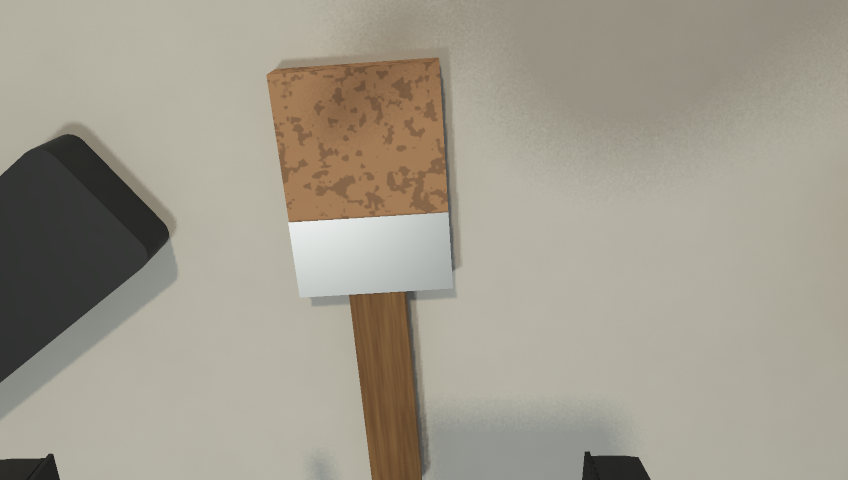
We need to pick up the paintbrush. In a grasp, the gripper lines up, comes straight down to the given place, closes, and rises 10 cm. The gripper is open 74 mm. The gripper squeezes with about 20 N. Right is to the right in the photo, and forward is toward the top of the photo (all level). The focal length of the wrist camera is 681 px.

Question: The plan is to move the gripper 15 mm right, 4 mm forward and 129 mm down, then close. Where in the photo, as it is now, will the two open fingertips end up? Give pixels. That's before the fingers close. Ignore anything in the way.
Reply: [311, 182] and [546, 180]

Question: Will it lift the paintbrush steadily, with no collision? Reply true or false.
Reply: false
